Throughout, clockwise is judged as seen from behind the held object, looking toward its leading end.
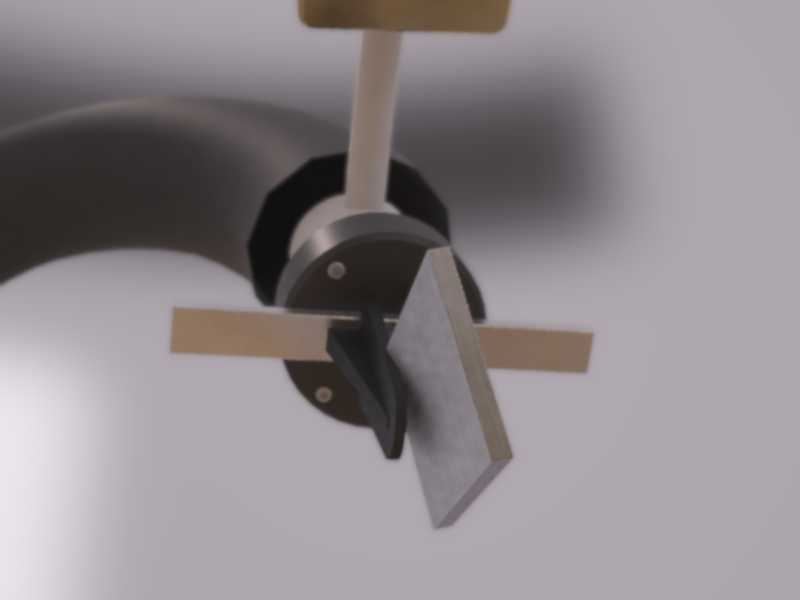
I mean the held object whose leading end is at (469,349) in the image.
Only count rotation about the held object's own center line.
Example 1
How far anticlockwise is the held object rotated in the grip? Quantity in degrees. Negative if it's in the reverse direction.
-13.9
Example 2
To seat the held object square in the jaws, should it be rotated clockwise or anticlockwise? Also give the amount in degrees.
anticlockwise, 13.9°
